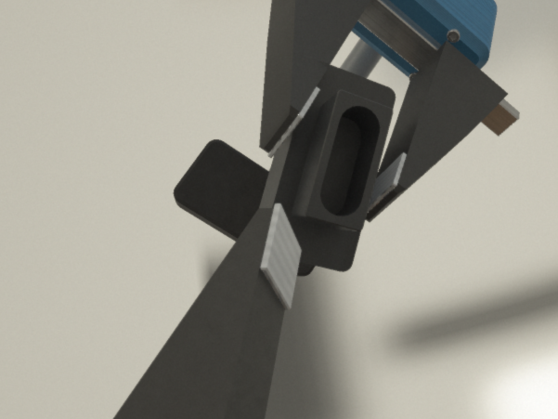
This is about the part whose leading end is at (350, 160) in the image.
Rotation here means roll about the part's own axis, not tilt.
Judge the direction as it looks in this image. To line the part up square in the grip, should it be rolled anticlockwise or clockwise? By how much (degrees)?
18.2° clockwise
